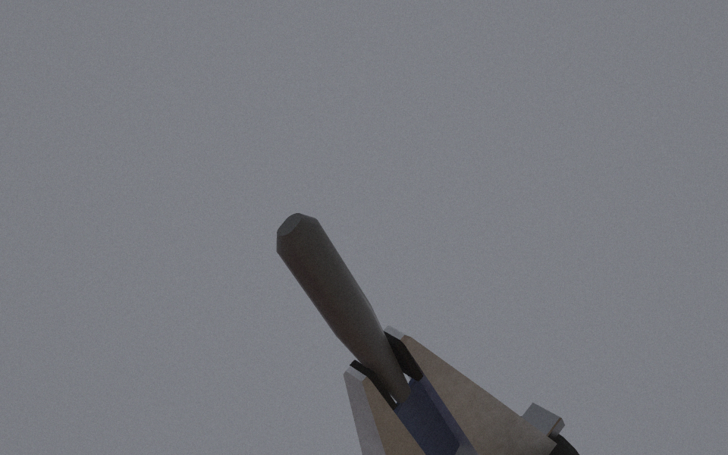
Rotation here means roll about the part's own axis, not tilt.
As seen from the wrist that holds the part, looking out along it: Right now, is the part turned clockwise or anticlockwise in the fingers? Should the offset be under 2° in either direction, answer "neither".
Clockwise

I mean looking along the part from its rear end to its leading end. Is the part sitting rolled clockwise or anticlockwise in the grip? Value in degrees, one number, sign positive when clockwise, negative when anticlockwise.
12

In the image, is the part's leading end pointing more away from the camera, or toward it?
Toward
